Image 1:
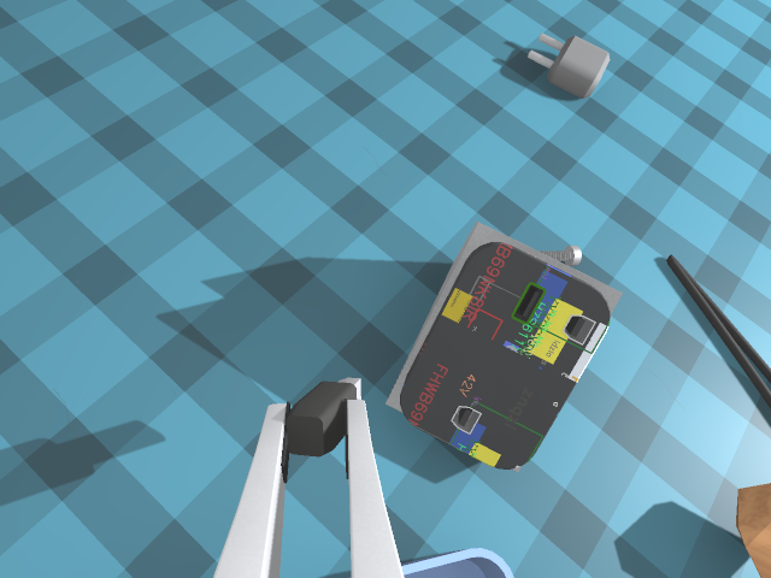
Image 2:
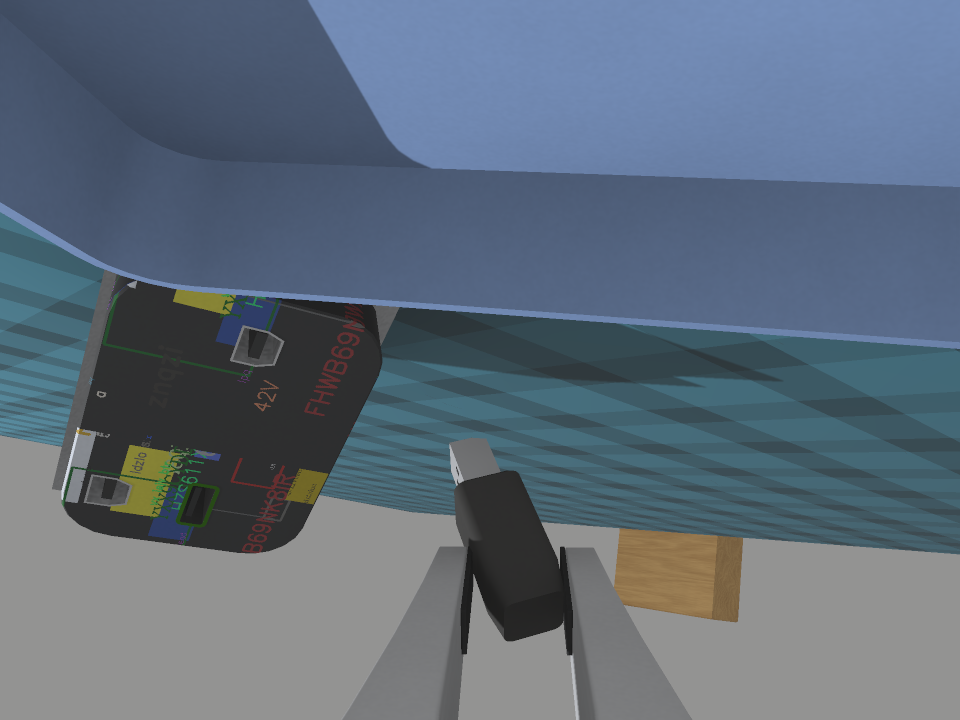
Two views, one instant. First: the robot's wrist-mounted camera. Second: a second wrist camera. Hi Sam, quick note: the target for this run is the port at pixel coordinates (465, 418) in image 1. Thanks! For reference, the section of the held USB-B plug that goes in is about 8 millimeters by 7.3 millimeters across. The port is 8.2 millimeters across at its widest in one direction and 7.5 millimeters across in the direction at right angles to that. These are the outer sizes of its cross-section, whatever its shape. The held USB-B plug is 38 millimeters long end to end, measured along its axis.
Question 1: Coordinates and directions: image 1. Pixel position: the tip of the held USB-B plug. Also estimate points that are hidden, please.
[350, 389]
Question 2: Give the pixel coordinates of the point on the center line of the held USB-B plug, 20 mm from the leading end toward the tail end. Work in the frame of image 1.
[329, 411]
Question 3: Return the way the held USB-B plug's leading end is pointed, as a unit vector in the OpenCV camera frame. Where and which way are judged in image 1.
[0.25, -0.14, 0.96]
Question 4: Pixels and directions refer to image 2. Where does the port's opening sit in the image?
[258, 348]
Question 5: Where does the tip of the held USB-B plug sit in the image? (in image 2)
[468, 452]
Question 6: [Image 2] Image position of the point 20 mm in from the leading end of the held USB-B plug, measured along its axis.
[499, 531]
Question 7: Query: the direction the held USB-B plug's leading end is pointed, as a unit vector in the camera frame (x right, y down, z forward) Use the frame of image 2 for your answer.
[-0.29, -0.61, 0.74]
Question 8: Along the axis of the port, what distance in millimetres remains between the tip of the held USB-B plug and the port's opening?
20 mm
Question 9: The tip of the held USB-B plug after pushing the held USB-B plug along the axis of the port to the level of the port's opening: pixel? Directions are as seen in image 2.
[452, 385]
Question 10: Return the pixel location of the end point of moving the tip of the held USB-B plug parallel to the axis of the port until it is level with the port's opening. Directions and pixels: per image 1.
[361, 371]
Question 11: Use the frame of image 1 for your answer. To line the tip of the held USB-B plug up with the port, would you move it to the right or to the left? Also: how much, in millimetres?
right, 40 mm
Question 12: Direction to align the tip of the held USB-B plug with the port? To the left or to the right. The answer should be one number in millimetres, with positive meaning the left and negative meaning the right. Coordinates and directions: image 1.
-40
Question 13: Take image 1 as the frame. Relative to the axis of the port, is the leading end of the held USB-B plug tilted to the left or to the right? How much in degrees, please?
right, 6°
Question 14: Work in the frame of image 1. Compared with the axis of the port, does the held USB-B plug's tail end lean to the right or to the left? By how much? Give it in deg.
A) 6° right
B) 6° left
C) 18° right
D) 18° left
B
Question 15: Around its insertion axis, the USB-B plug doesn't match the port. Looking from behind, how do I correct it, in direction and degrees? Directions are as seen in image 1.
Clockwise by 27°
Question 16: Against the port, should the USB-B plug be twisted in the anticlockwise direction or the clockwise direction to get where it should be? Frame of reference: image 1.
clockwise
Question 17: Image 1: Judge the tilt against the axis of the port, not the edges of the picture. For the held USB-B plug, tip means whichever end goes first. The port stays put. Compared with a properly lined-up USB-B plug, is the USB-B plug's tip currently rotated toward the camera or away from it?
The tip is rotated 2° toward the camera.
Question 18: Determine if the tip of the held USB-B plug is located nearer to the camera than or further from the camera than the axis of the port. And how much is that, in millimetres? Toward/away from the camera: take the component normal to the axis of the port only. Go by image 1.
nearer, 6 mm
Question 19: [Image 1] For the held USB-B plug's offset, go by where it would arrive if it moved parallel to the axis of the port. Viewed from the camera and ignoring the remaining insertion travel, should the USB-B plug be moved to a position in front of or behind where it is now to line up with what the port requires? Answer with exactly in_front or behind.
behind
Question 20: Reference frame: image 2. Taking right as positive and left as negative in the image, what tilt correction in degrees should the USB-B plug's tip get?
7°
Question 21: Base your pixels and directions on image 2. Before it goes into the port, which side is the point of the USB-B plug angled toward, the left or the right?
It's angled toward the left.
